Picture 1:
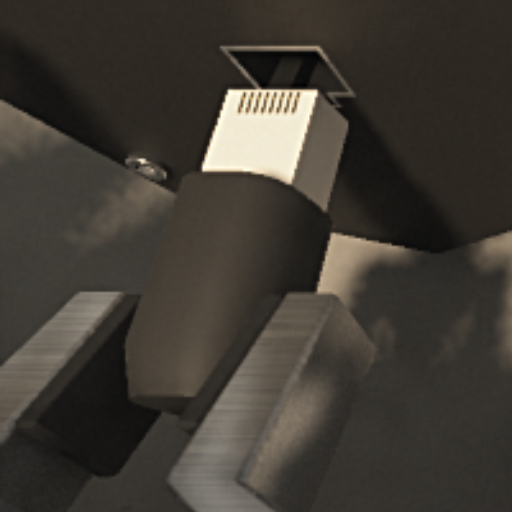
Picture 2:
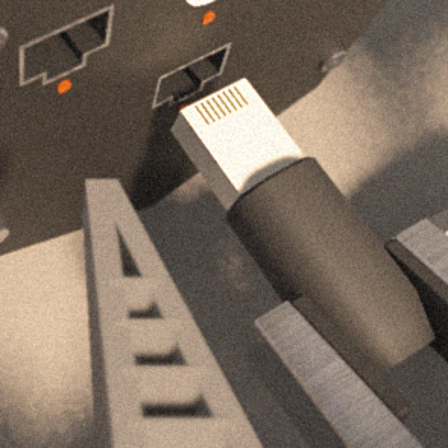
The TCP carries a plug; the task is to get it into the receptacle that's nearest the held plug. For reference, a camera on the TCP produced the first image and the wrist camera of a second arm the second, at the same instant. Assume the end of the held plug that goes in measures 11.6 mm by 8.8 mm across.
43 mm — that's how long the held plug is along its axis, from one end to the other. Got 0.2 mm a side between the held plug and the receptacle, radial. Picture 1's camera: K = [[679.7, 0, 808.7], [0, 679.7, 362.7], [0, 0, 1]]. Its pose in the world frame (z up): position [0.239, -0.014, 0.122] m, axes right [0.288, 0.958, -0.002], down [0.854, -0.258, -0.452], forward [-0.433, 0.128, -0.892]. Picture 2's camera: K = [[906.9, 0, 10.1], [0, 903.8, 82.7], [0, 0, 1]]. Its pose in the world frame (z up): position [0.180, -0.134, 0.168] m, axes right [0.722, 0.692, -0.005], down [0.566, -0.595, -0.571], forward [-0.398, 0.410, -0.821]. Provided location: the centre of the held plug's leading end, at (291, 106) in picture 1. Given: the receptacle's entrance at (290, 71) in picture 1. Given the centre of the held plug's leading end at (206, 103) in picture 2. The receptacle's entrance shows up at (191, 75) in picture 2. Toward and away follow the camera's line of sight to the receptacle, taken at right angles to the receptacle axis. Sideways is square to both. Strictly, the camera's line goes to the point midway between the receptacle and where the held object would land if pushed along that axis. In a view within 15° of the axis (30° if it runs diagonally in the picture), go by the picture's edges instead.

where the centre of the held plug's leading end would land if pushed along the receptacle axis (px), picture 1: (301, 84)
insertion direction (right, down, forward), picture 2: [-0.49, -0.71, 0.50]
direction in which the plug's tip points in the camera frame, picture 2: [-0.49, -0.78, 0.38]
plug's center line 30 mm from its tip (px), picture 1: (231, 307)
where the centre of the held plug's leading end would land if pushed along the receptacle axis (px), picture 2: (189, 83)
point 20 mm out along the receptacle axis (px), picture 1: (234, 184)
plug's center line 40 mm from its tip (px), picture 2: (380, 342)

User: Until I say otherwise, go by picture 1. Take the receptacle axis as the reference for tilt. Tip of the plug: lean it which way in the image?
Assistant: Right

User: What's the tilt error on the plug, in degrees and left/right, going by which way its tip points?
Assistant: 5.8° left

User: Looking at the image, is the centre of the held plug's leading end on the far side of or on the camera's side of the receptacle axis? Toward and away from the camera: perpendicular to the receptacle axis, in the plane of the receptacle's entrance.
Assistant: far side

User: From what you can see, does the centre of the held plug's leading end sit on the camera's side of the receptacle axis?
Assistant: no
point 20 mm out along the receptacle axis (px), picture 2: (276, 177)

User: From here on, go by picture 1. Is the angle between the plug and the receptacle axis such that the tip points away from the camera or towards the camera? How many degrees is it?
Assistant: towards, 5.1°

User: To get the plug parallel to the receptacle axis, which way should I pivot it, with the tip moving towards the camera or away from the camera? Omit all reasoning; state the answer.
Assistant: away

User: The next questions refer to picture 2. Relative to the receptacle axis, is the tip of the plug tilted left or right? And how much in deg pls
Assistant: right, 3.6°

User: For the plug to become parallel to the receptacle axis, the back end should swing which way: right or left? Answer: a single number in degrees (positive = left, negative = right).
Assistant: -3.6

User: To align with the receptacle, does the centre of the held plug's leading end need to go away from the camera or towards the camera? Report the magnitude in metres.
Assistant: towards, 0.002 m

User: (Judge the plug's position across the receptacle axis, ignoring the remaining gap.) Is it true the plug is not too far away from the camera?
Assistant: No

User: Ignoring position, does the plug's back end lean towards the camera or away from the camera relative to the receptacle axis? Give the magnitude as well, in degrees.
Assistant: away, 6.8°

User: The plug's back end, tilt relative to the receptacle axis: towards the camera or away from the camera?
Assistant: away
